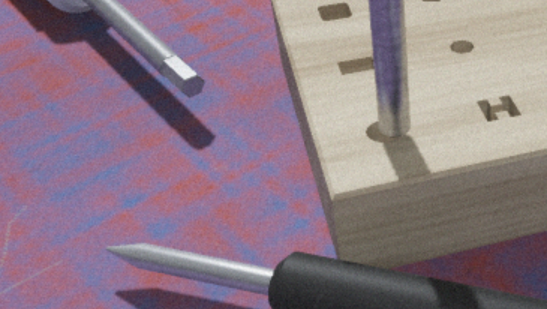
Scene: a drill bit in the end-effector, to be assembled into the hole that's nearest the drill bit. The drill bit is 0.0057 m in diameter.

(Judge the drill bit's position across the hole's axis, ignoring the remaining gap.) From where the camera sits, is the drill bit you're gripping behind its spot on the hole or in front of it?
In front
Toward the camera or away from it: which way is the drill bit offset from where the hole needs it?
Toward
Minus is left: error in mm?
2.0 mm
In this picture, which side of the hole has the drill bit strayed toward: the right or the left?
It has strayed toward the right.
